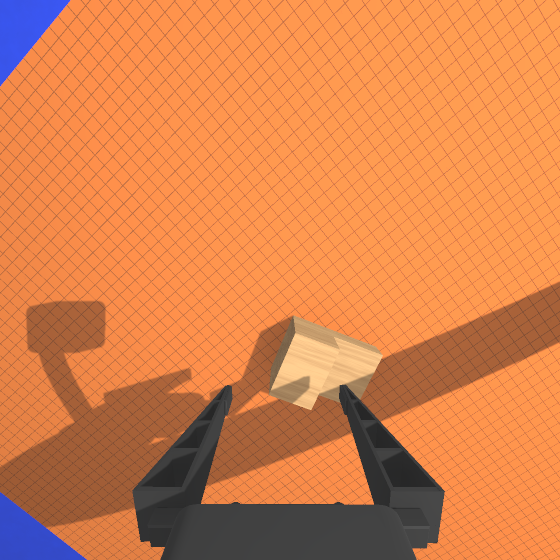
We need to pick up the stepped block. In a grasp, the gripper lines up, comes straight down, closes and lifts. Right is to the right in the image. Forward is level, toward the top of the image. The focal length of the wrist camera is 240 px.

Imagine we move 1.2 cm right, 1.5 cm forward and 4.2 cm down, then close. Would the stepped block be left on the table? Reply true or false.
false

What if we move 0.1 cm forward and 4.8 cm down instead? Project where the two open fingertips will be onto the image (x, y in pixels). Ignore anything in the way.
(244, 354) and (326, 353)

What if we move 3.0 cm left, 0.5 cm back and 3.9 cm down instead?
(205, 366) and (290, 365)

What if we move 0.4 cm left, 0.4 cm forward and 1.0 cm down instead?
(228, 377) and (329, 376)

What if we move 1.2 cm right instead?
(250, 392) and (357, 391)
